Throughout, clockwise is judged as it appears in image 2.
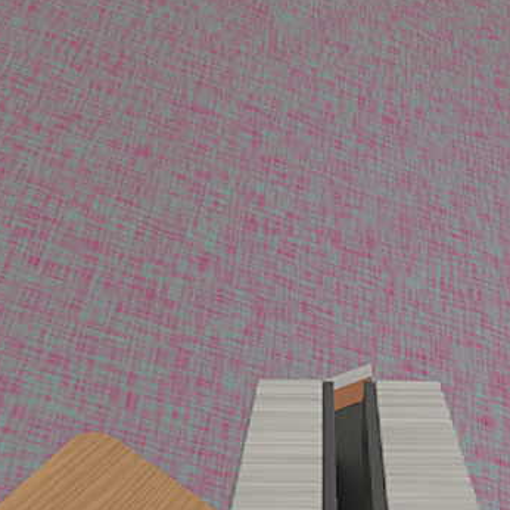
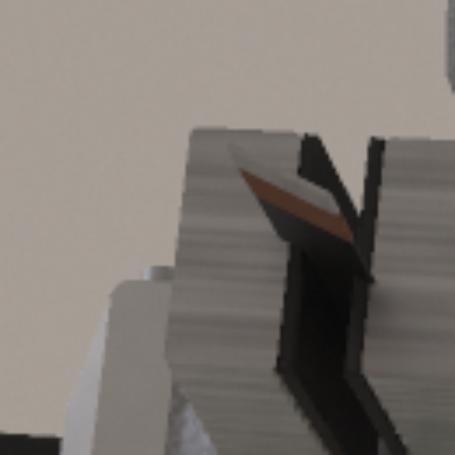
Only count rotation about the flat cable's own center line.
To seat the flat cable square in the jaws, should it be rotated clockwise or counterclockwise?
counterclockwise
